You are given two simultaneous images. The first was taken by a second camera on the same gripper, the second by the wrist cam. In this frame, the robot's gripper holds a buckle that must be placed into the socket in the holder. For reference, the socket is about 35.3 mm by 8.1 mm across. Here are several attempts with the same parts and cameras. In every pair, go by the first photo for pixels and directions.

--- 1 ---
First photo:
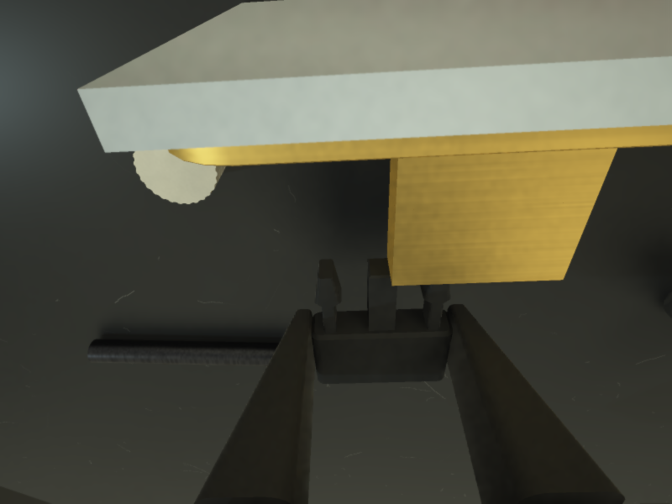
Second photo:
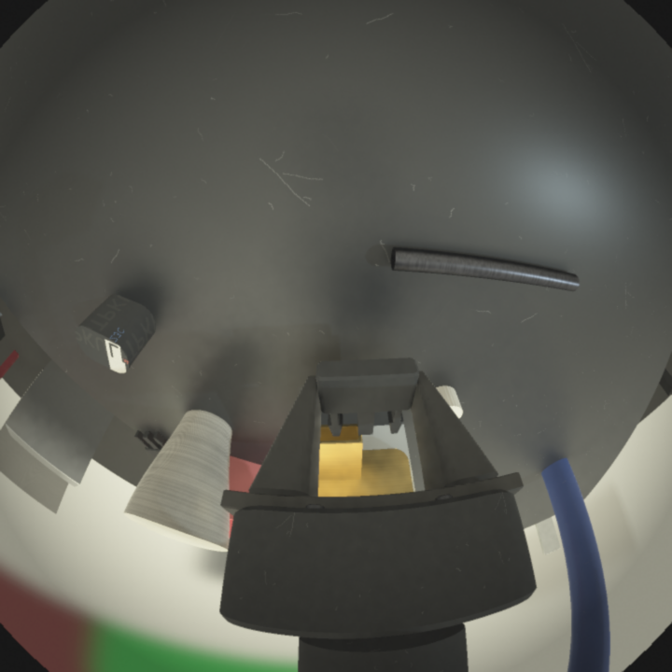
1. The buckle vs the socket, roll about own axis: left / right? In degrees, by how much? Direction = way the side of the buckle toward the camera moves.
0°
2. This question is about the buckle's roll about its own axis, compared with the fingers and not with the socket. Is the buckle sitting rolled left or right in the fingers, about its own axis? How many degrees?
0°

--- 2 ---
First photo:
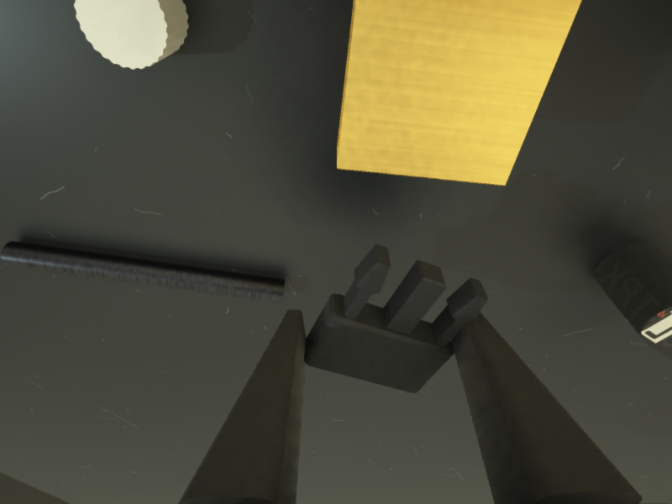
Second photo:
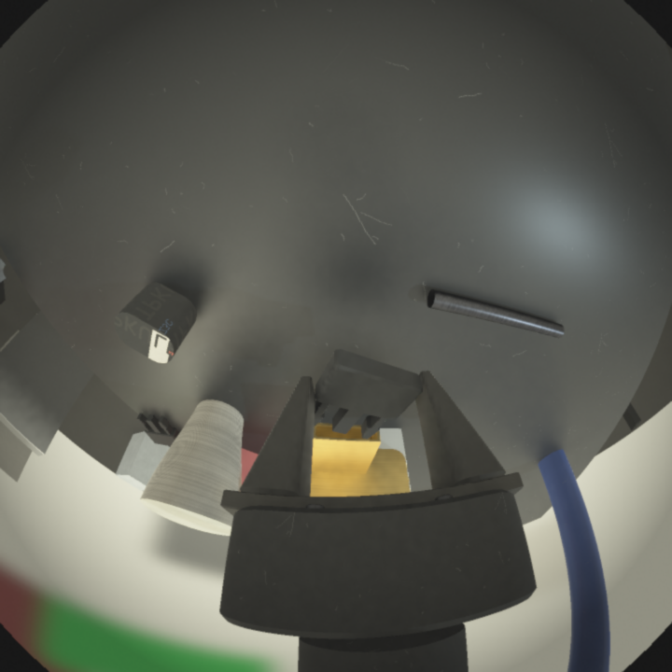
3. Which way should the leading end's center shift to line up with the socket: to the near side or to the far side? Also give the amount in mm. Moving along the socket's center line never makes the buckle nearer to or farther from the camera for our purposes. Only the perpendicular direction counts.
Far side, 8 mm
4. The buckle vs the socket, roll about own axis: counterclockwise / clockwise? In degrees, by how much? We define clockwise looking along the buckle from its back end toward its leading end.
0°
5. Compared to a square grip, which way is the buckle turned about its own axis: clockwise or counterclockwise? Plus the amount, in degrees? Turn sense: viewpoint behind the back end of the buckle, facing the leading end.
0°

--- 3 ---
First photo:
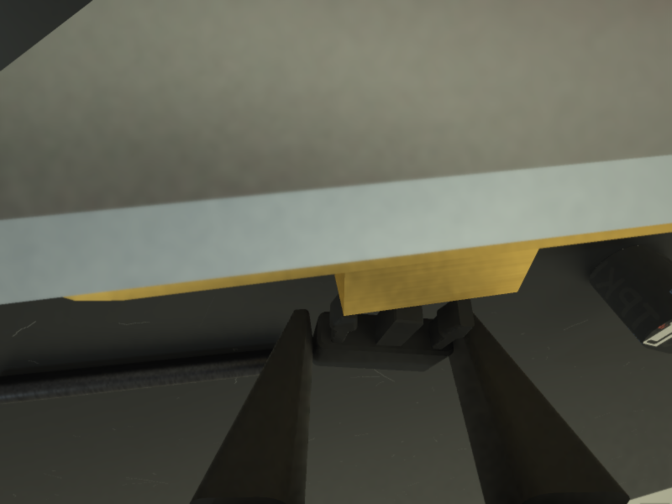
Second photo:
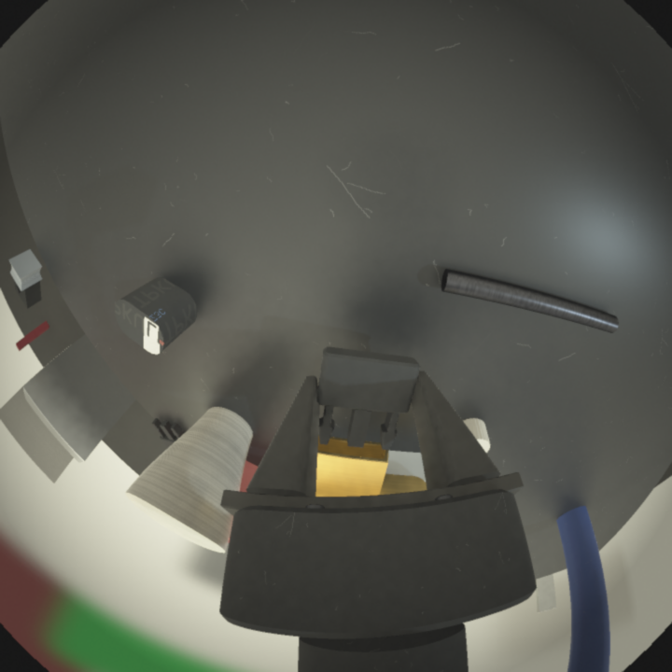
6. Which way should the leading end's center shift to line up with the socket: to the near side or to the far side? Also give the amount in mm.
Far side, 2 mm
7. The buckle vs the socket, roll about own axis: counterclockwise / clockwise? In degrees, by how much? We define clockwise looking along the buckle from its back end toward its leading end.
Counterclockwise, 10°
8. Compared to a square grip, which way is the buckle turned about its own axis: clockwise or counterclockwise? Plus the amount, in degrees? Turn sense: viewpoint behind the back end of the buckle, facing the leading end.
Counterclockwise, 2°

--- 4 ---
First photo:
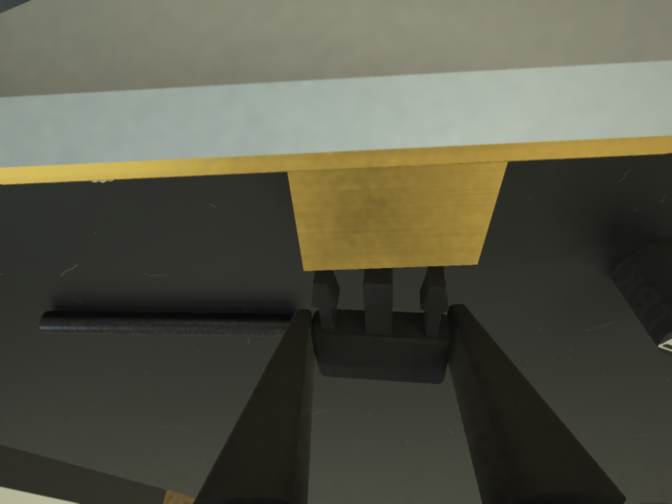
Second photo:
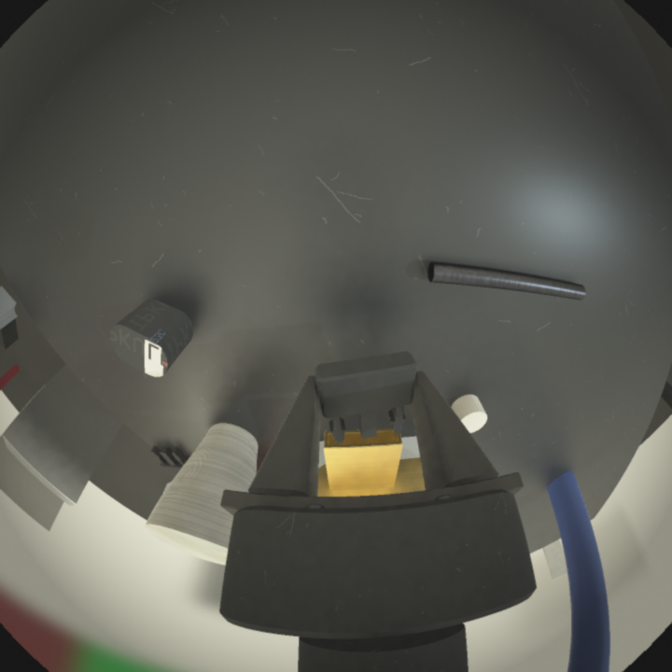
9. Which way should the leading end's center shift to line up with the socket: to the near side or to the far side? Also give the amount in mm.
Far side, 2 mm
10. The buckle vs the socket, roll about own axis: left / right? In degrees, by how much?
Left, 7°
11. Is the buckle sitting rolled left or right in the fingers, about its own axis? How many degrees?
Left, 7°

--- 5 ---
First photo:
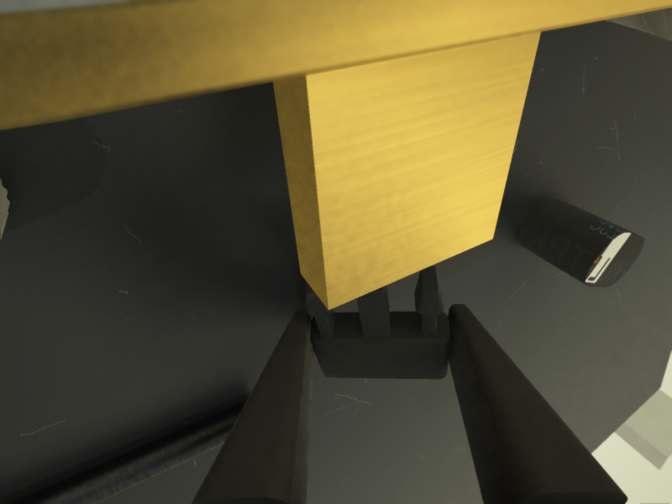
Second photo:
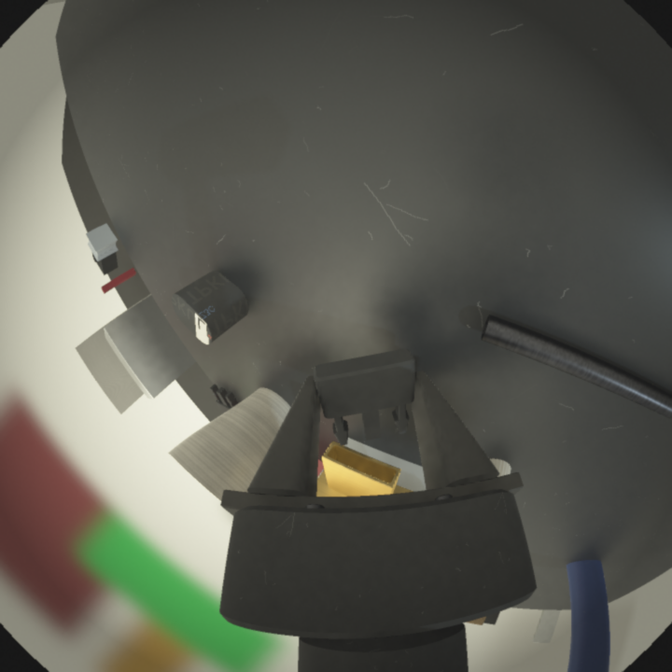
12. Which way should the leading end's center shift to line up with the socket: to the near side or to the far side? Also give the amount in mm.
Near side, 8 mm
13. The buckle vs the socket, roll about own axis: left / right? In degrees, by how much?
Left, 35°
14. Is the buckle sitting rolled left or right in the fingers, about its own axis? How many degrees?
Left, 6°

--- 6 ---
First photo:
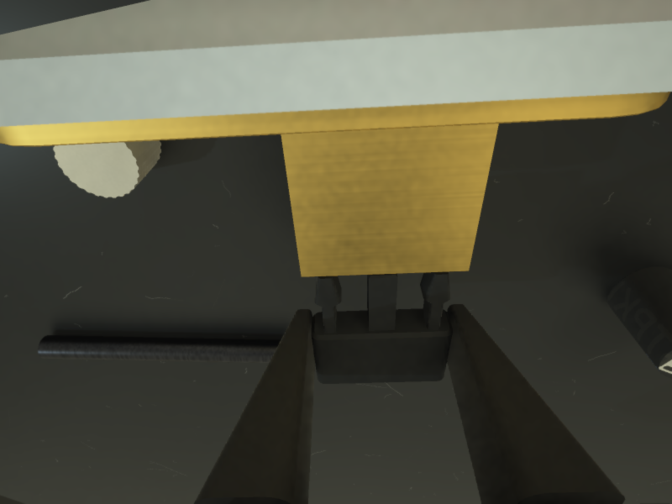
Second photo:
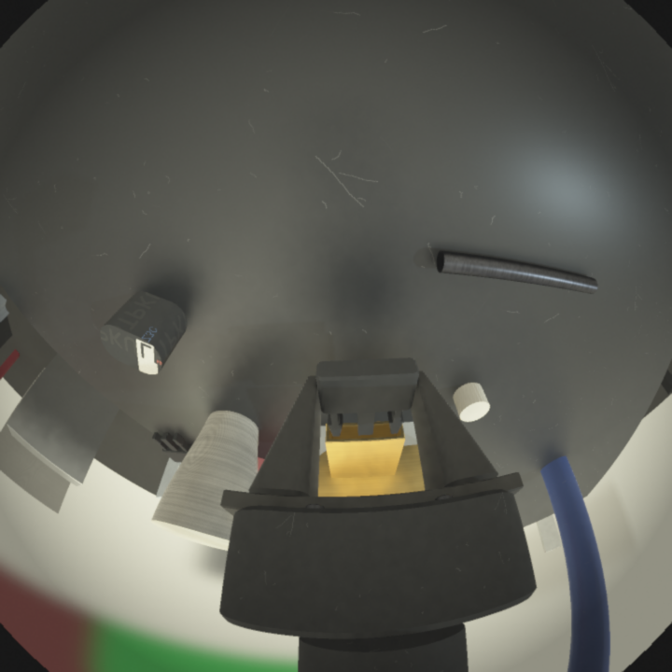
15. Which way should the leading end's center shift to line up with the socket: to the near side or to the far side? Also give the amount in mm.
0 mm
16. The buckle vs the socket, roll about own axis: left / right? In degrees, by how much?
0°
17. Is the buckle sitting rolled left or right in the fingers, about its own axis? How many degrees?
0°
